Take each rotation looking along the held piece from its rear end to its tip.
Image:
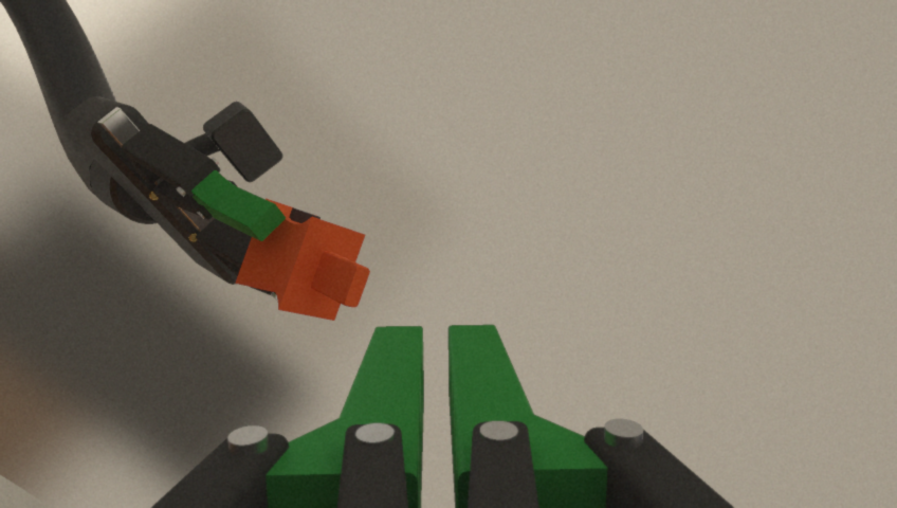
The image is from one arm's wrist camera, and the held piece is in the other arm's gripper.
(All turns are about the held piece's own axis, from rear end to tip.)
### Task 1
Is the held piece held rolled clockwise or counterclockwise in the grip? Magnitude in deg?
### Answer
30° clockwise
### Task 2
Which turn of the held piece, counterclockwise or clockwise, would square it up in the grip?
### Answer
counterclockwise
